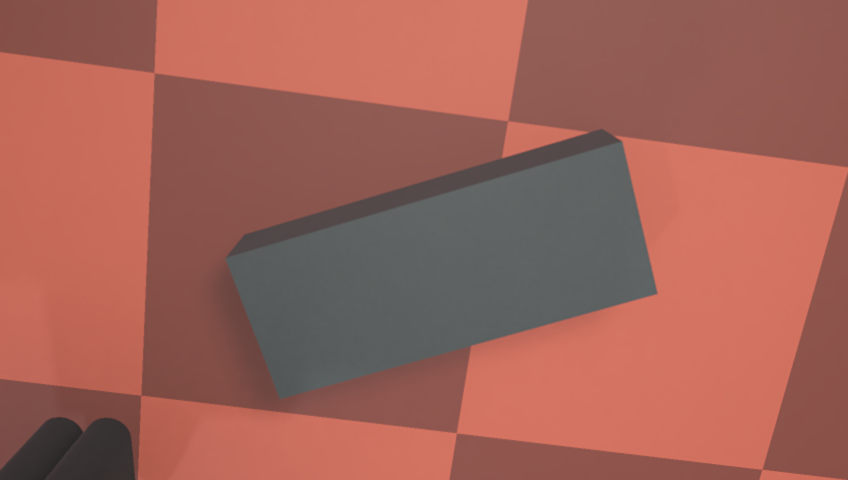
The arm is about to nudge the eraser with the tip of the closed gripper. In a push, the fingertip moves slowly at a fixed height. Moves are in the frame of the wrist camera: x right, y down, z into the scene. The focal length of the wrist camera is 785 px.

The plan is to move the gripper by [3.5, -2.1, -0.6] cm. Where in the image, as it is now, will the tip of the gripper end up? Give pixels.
[305, 351]

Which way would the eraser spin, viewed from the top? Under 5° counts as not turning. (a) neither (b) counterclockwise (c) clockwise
a
